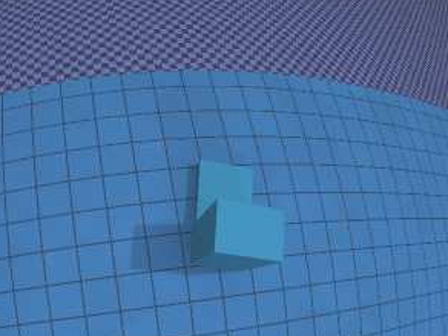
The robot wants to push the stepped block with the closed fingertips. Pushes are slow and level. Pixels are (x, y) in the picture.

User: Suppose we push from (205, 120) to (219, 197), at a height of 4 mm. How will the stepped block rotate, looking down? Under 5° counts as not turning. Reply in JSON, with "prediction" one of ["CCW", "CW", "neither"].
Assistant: {"prediction": "neither"}
